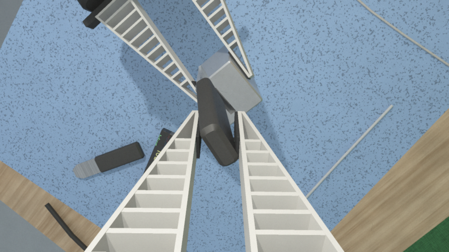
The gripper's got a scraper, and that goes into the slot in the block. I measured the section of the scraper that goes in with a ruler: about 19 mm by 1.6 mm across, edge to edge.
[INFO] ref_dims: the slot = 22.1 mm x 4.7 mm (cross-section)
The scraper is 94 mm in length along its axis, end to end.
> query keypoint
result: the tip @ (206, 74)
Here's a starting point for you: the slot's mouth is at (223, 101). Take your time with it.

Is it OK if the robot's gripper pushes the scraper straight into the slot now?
No. Swing the scraper's rear end 4° to the left and 4° toward the viewer, pivoting on its tip. Twist it 11° anticlockwise, as seen from its rear end. Move the scraper 0.0110 m to the right and 0.0204 m away from the viewer. Then guide it straight in.
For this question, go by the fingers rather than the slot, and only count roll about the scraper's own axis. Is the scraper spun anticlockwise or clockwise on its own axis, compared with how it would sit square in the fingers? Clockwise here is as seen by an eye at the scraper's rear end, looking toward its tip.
anticlockwise
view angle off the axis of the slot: 19°
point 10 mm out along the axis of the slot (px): (223, 106)
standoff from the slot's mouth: 0.0045 m
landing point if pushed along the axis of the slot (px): (206, 72)
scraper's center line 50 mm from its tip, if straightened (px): (204, 99)
